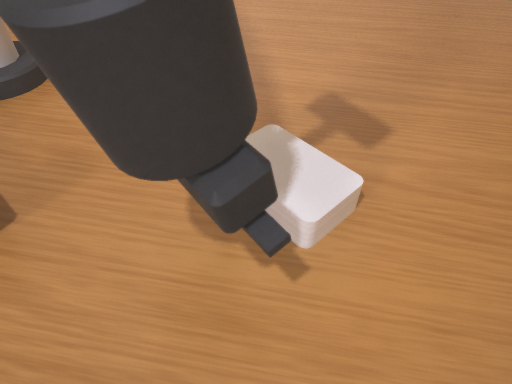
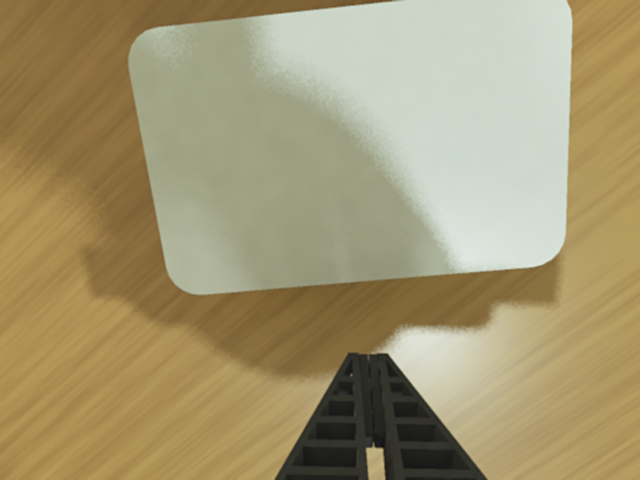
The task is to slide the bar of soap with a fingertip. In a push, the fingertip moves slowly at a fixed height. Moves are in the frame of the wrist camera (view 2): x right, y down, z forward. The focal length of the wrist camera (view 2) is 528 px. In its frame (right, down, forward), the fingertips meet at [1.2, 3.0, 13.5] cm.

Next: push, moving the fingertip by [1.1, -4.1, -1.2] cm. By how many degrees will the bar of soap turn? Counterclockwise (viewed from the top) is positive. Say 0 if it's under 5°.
14

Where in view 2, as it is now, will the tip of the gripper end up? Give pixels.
[419, 196]

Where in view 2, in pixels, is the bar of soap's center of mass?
[352, 147]
